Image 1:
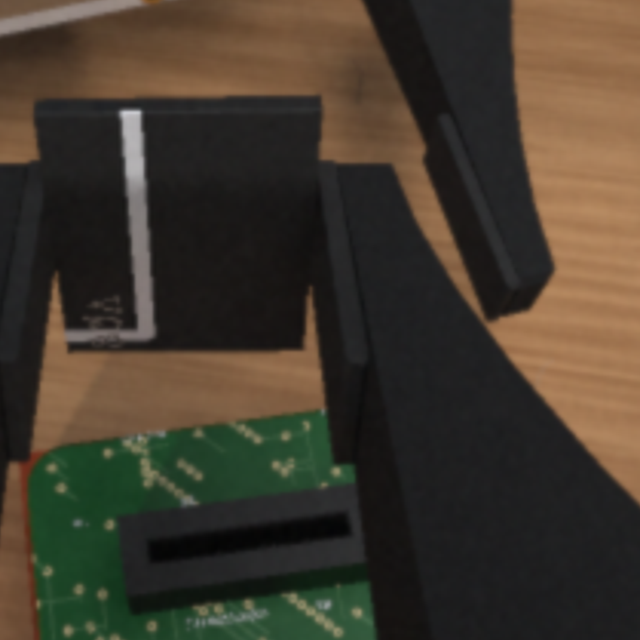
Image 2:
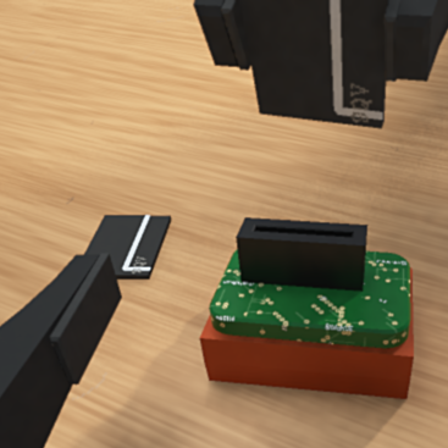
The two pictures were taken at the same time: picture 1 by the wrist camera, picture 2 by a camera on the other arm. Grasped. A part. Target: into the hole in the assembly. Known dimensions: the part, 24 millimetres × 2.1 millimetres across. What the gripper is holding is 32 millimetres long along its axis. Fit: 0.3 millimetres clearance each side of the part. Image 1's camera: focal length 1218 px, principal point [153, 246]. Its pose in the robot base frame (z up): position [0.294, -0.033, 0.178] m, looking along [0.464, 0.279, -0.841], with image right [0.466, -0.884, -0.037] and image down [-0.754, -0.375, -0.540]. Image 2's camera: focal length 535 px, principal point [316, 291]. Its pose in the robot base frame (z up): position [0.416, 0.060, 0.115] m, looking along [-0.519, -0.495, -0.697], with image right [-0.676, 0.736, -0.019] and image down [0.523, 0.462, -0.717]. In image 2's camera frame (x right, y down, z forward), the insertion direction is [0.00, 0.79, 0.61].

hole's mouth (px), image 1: [249, 537]
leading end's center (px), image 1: [185, 345]
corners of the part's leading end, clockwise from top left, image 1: [69, 338], [302, 336], [304, 352], [67, 354]
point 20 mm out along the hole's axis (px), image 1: [258, 494]
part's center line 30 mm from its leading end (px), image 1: [177, 121]
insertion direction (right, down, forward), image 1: [0.02, 0.44, 0.90]
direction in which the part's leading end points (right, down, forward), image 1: [0.04, 0.68, 0.73]
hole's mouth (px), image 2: [302, 230]
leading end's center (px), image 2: [320, 118]
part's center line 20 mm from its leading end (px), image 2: [313, 12]
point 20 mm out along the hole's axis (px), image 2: [301, 154]
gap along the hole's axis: 33.1 mm
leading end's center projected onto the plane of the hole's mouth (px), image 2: [320, 261]
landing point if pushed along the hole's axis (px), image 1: [184, 442]
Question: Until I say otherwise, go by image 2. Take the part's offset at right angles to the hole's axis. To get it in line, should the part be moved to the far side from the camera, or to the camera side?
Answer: To the far side from the camera, 13.6 mm.
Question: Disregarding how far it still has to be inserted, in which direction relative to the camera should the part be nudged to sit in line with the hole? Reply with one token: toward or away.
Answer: away
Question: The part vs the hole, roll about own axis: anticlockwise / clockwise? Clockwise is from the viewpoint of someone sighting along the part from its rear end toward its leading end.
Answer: clockwise
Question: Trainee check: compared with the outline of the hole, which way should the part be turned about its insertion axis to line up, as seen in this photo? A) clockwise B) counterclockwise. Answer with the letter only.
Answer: B
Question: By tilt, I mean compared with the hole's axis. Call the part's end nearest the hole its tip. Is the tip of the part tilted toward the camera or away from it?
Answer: away
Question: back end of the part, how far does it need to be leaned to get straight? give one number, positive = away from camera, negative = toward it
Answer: +17°
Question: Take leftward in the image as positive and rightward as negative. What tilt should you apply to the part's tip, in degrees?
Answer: 3°
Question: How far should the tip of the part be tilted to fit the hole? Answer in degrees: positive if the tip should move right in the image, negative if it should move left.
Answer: -3°
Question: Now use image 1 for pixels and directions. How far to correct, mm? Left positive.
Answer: -9.1 mm
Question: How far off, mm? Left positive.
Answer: 9.1 mm
